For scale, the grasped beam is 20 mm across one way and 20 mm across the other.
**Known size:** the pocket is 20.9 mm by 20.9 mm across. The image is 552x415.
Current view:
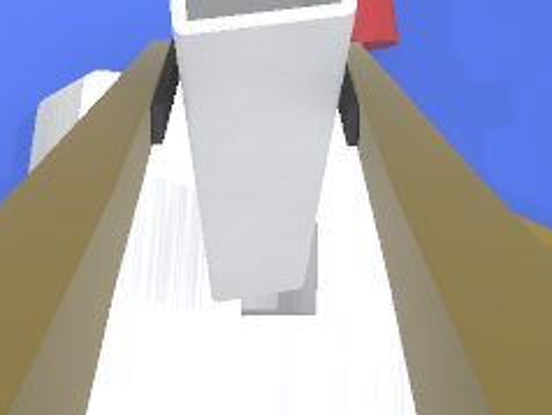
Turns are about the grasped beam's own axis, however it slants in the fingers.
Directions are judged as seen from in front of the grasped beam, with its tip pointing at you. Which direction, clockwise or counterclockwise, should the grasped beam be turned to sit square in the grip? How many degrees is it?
Counterclockwise, 8.4°
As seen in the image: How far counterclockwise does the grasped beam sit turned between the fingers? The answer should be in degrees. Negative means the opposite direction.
8.4
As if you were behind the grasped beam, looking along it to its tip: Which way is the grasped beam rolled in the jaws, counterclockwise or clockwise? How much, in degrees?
Counterclockwise, 8.4°
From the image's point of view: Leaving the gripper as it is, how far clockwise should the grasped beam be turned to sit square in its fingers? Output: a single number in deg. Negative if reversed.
8.4
